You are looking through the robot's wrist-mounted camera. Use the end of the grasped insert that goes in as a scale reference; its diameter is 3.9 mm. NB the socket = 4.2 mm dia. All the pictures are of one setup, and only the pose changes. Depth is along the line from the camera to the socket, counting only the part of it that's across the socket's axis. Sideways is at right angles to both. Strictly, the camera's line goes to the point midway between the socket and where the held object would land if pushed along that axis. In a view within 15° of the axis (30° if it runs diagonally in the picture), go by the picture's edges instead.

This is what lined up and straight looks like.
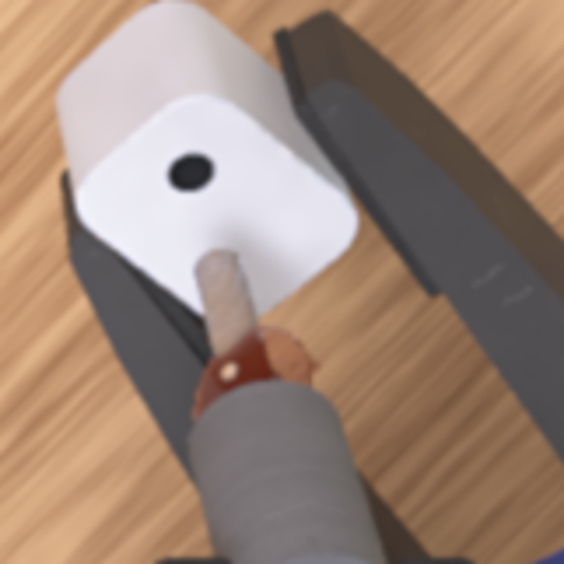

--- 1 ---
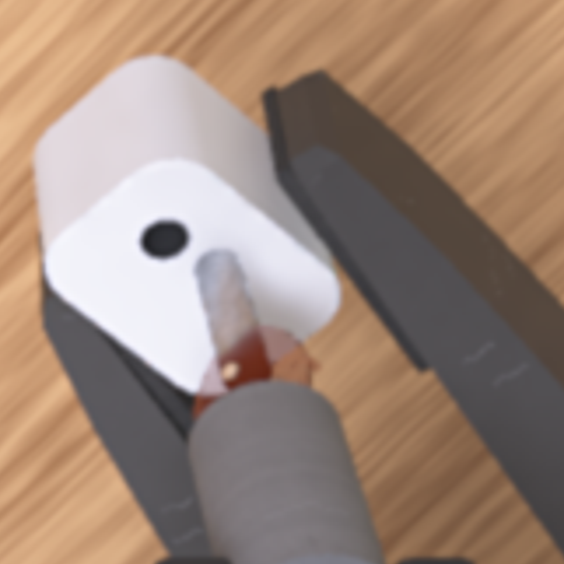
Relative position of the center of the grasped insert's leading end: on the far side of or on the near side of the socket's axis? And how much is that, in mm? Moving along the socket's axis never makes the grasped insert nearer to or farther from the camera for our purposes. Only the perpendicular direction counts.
1.8 mm to the far side

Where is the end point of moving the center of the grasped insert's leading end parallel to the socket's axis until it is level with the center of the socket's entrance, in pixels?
[213, 248]

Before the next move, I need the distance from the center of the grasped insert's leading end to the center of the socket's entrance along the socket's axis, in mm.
2.6

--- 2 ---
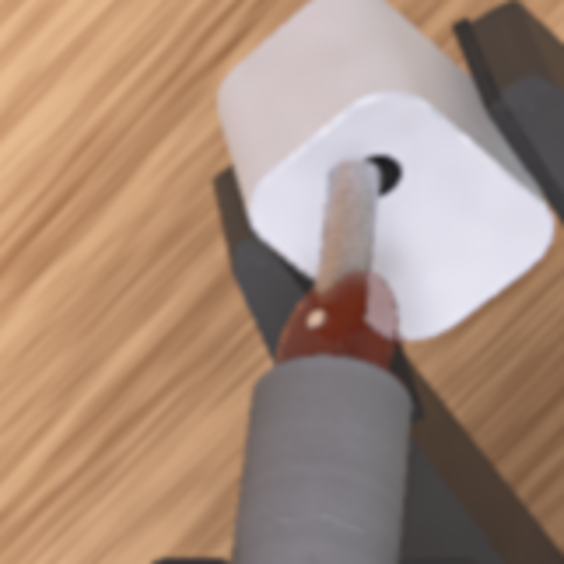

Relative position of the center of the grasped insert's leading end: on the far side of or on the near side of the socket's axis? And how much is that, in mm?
2.5 mm to the near side

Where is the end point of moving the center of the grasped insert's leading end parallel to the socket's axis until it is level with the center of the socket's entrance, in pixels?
[348, 159]

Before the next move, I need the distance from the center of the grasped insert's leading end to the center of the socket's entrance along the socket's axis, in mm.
2.1

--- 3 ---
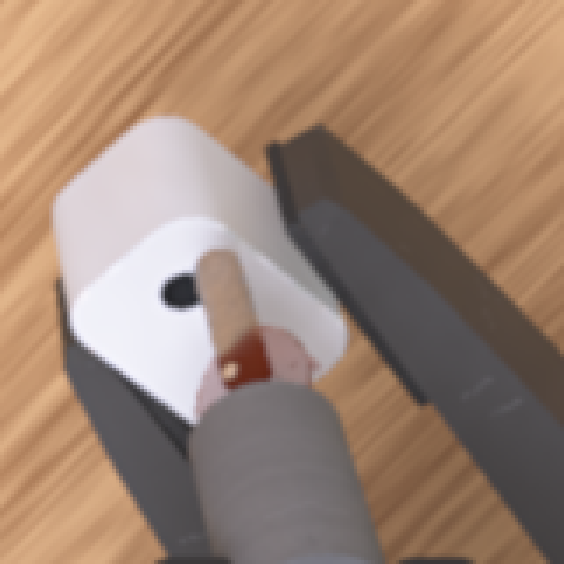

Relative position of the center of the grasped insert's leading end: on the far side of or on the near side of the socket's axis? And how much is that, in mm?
8.7 mm to the near side

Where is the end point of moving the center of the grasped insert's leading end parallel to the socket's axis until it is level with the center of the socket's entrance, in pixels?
[199, 202]

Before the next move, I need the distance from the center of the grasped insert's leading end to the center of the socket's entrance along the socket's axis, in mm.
9.1

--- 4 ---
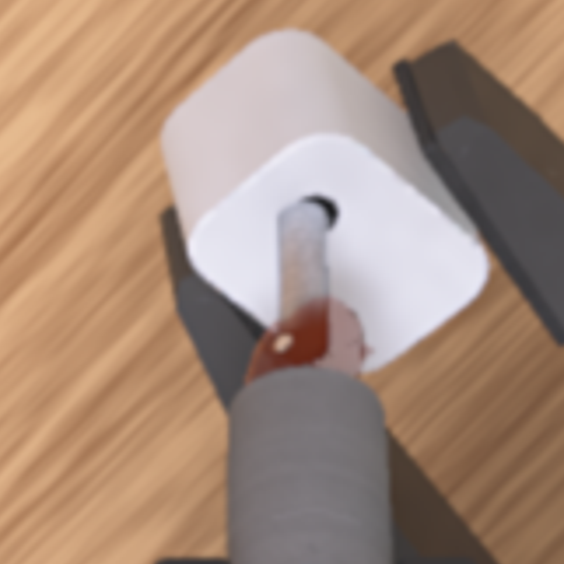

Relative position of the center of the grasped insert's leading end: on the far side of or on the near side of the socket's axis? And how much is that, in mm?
1.0 mm to the near side

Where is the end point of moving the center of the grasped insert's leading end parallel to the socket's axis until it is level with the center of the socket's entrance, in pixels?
[298, 210]

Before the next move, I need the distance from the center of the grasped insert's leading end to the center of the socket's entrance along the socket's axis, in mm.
1.2

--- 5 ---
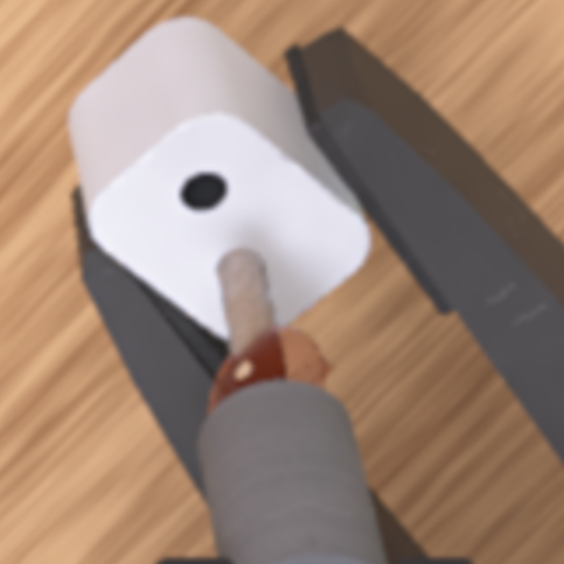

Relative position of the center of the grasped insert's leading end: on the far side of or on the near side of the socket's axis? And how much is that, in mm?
0.9 mm to the near side

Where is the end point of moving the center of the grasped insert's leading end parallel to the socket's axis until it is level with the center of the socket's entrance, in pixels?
[214, 179]

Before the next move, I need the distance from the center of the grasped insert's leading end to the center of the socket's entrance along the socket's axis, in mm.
12.4

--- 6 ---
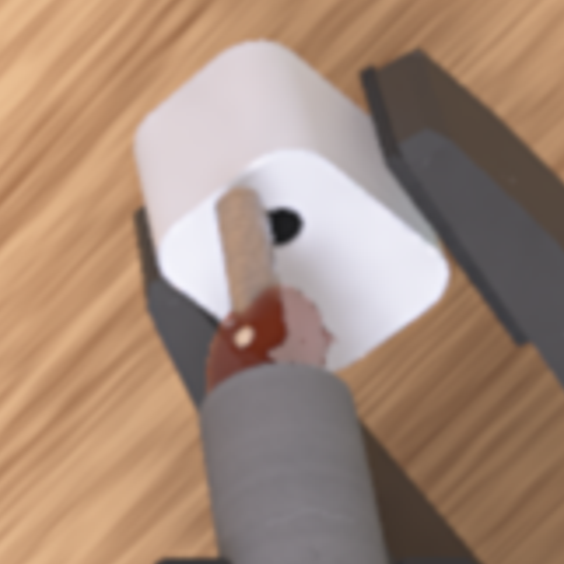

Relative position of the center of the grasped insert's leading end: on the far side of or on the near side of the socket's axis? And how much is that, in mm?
7.7 mm to the near side

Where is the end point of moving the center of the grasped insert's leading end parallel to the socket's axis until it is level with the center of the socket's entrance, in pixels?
[228, 165]

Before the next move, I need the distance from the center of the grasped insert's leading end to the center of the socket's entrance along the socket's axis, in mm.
5.1

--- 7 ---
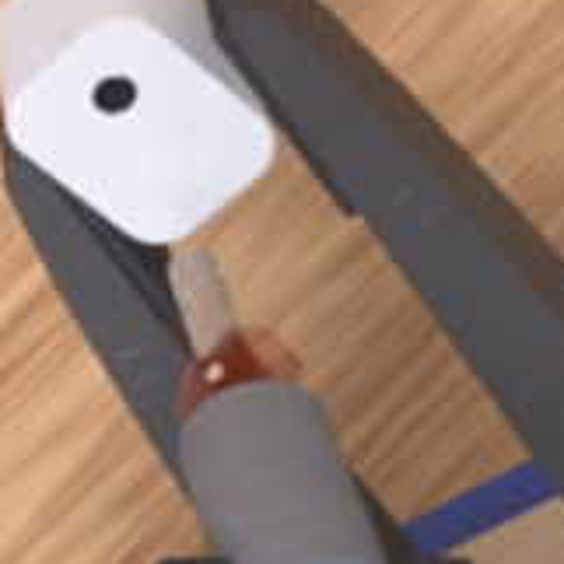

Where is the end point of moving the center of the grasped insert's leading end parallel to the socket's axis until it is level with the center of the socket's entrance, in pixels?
[146, 94]

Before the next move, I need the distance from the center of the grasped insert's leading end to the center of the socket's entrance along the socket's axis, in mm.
26.0
